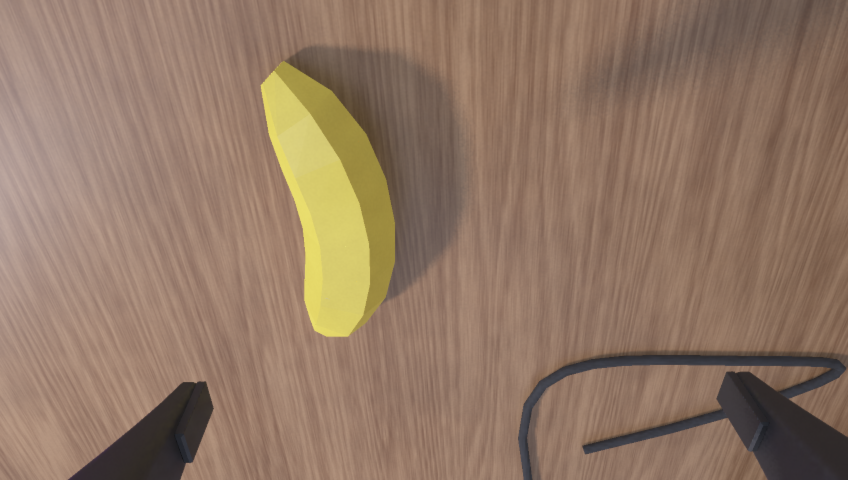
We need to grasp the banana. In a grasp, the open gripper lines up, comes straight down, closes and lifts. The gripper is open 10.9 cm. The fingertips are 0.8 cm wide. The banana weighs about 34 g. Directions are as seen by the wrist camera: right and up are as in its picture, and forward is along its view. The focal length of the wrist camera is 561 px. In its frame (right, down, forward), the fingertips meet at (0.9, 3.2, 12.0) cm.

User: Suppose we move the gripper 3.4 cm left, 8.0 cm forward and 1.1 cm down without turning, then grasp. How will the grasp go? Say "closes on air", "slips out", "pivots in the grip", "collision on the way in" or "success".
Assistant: closes on air

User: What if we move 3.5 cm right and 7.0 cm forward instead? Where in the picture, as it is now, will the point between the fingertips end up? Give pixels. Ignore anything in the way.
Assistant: (553, 333)

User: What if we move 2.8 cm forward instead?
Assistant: (458, 360)

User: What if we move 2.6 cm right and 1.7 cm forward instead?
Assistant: (565, 370)
